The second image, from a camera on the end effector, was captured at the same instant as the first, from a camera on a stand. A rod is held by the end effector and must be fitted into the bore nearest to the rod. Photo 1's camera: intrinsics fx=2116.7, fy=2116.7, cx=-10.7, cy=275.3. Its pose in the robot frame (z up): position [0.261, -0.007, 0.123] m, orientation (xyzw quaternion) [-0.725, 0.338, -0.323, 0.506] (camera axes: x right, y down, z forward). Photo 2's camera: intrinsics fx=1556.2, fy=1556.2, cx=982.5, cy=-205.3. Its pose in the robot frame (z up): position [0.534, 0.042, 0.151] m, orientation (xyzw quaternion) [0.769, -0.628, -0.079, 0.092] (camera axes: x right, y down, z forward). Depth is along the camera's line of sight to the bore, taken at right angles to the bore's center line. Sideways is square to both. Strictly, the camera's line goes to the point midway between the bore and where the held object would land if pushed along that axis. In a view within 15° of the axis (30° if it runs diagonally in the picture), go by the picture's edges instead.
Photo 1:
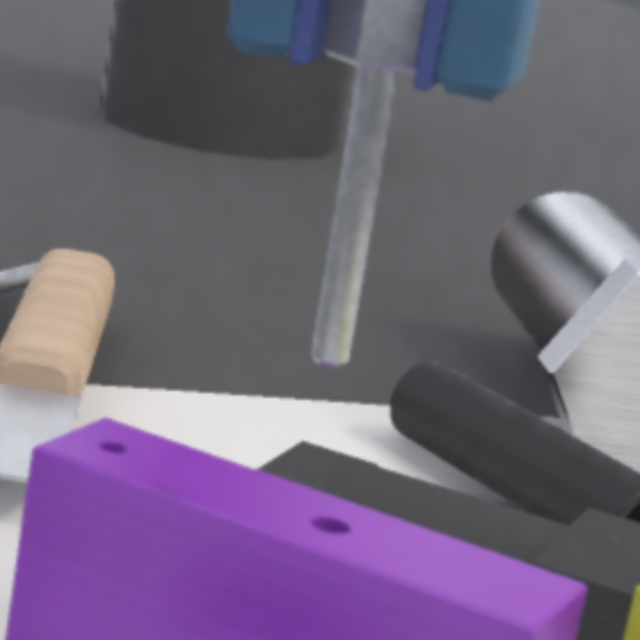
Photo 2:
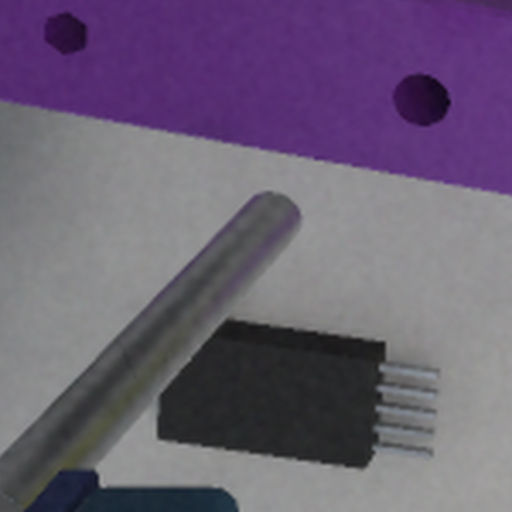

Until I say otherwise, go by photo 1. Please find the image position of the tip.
(328,362)

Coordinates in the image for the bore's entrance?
(330,525)

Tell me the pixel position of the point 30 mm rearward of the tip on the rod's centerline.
(373,97)

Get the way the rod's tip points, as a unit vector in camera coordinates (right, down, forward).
[-0.11, 0.95, 0.28]

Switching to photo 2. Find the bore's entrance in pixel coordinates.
(421,100)

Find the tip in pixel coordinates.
(277,213)

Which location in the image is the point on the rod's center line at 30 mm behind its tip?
(9,506)

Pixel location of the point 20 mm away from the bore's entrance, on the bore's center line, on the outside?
(318,224)

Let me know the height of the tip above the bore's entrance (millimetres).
19 mm

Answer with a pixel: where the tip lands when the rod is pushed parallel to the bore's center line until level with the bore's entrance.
(378,99)

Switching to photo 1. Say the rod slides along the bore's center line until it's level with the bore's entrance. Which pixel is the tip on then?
(300,517)

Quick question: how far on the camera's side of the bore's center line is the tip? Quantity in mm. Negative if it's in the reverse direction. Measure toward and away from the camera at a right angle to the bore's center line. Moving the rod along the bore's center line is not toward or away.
-1
